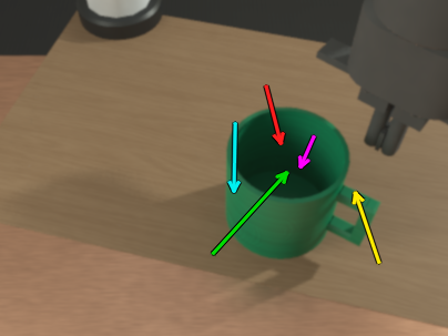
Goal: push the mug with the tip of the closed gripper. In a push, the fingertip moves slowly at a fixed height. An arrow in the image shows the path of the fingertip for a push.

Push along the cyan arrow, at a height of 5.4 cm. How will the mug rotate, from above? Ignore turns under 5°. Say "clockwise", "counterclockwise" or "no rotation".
counterclockwise
